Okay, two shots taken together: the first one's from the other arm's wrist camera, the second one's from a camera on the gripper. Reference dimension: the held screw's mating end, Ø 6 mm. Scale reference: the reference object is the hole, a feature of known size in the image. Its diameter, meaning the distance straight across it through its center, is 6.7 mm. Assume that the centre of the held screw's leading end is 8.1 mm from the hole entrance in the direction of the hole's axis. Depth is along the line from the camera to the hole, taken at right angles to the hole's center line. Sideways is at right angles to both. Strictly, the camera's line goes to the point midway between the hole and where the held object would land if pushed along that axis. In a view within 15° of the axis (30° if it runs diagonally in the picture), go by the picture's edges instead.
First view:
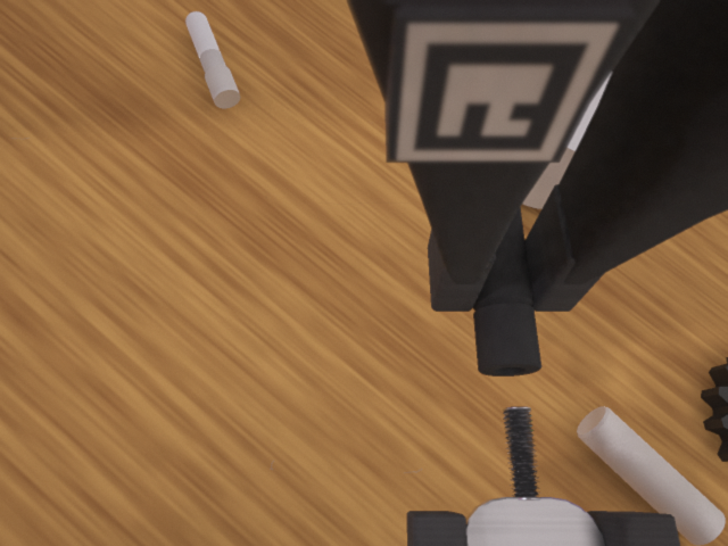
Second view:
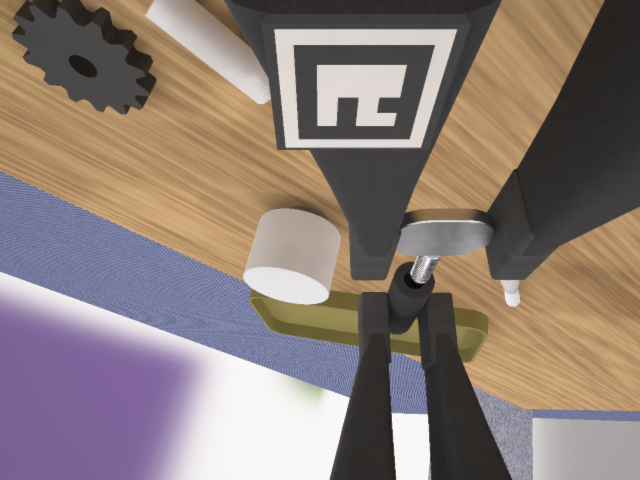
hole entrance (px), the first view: (509, 370)
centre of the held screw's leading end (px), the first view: (516, 408)
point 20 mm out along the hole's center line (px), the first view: (520, 470)
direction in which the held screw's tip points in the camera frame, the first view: [0.00, -0.92, 0.39]
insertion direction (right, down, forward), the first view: [0.00, -0.92, 0.39]
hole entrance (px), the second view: (414, 279)
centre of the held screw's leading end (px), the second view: (419, 274)
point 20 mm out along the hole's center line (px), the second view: (427, 251)
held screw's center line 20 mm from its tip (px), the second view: (434, 244)
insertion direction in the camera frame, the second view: [0.00, 0.47, 0.88]
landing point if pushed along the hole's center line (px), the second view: (414, 284)
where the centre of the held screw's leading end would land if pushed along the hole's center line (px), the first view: (512, 368)

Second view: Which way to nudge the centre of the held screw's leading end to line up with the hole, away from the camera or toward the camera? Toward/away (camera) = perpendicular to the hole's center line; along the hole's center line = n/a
away

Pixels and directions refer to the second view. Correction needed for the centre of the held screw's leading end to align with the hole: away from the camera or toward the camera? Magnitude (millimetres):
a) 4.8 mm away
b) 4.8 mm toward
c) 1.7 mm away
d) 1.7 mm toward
c

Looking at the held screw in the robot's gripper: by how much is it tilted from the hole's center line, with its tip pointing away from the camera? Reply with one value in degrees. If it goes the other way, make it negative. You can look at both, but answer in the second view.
0

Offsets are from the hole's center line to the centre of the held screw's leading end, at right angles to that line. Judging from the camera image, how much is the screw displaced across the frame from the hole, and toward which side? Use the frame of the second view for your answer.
0.9 mm toward the right

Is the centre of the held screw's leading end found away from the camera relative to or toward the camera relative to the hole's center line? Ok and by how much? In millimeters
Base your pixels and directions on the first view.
1.8 mm toward

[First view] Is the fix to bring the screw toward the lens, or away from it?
Away from the lens, 1.8 mm.
